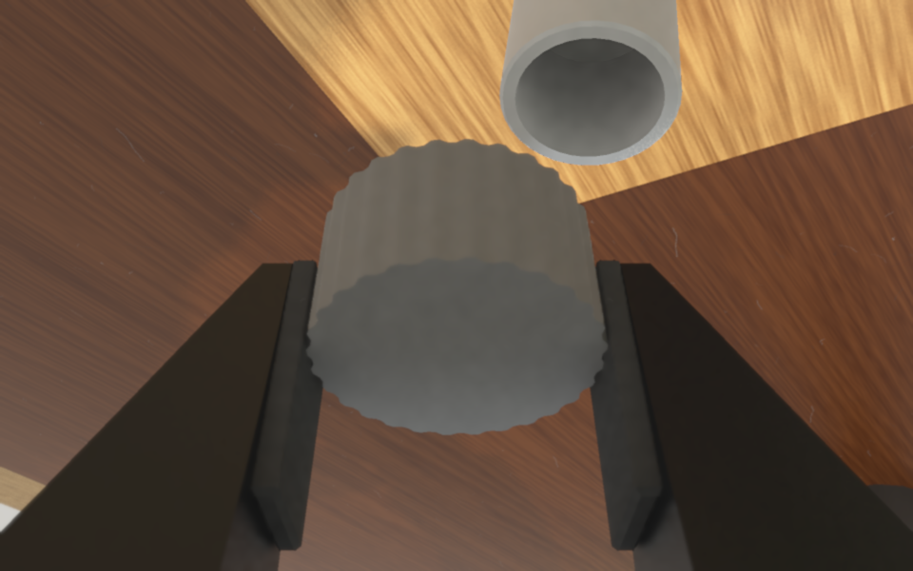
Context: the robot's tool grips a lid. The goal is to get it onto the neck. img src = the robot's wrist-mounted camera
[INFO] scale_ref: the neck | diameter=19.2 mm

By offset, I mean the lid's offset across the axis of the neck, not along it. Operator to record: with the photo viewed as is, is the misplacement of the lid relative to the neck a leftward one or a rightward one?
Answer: Leftward
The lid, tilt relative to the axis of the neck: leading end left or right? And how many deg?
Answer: Left, 8°
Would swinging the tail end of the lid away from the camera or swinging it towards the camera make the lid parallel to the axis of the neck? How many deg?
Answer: Away, 4°
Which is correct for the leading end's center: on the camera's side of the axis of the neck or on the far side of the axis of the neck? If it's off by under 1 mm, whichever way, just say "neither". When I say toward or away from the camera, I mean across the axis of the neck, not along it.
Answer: Far side
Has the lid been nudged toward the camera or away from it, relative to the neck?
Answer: Away from it
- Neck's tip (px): [588, 101]
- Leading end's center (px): [456, 243]
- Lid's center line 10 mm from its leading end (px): [456, 322]
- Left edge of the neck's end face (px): [499, 93]
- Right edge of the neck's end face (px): [679, 110]
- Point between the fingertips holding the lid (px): [456, 295]
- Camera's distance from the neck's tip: 8.4 cm
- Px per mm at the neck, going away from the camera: 7.6
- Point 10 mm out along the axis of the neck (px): [585, 167]
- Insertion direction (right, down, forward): [0.14, -0.79, 0.60]
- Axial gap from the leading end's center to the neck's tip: 17.1 mm
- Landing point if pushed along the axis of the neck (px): [477, 129]
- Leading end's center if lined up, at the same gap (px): [582, 220]
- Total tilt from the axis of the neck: 9°
